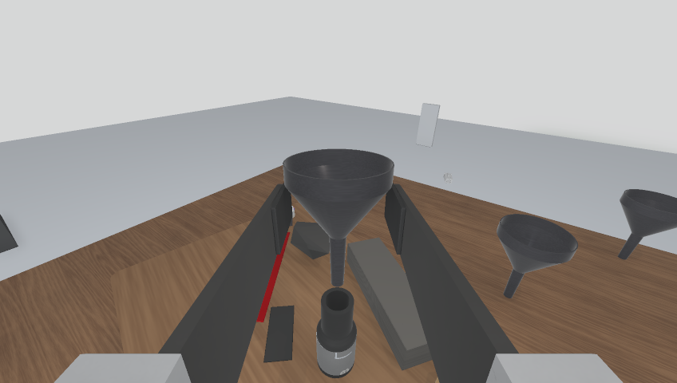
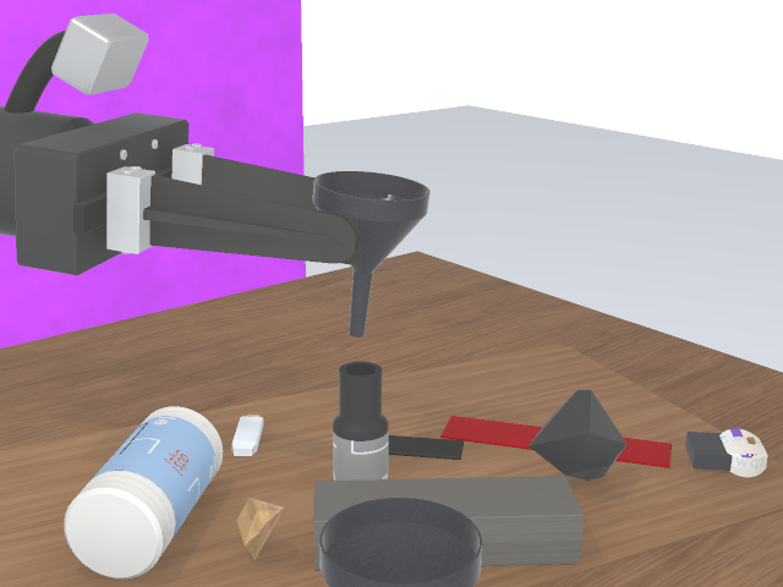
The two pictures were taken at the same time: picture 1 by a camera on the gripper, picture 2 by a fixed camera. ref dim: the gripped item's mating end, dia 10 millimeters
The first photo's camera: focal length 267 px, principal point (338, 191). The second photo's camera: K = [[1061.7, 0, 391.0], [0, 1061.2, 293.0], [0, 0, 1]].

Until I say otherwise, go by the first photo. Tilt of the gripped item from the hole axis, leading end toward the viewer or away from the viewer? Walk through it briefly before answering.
Leading end at (337, 282)
50 mm back along its center line: (338, 210)
If it were straight, that would be at (339, 215)
The difference has a component of 4.8 px away from the viewer
At about 0.99 px/mm, that's 4.8 / 0.99 = 4.8 mm
Its rear end leans asin(4.8 / 50) = 6° that way, so its leading end points toward the viewer
Answer: Toward
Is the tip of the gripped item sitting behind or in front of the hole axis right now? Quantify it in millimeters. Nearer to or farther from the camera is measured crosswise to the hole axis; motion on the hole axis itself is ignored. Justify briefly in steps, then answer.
The first photo: leading end at (337, 282), hole at (337, 300)
The second photo: leading end at (356, 334), hole at (360, 369)
Let g be the gap along the axis, d the offset away from the first photo's camera, and s the offset to the right in the first photo
s ≈ -0.4 mm
In the first photo it looks 10.4 mm out along the axis: 0.64 g + 0.77 d = 10.4
In the second photo it looks 17.9 mm out along the axis: 0.92 g - 0.11 d - 0.37 s = 17.9
Solving: g = 19.0 mm, d = -2.3 mm
Answer: 2.3 mm in front
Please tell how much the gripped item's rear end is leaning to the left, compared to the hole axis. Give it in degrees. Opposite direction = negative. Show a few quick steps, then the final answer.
Leading end at (337, 282)
50 mm back along its center line: (338, 210)
If it were straight, that would be at (339, 215)
The difference has a component of 1.4 px to the left
At about 1.83 px/mm, that's 1.4 / 1.83 = 0.8 mm
Its rear end leans asin(0.8 / 50) = 1° that way, so its leading end points to the right
Answer: 1
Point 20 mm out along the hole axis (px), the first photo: (338, 278)
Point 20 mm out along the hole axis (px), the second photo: (360, 333)
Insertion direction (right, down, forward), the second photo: [-0.01, 0.95, 0.32]
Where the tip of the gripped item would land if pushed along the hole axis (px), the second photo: (356, 368)
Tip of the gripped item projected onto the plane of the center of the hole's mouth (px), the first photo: (336, 303)
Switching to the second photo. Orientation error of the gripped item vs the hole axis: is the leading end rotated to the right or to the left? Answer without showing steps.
Left
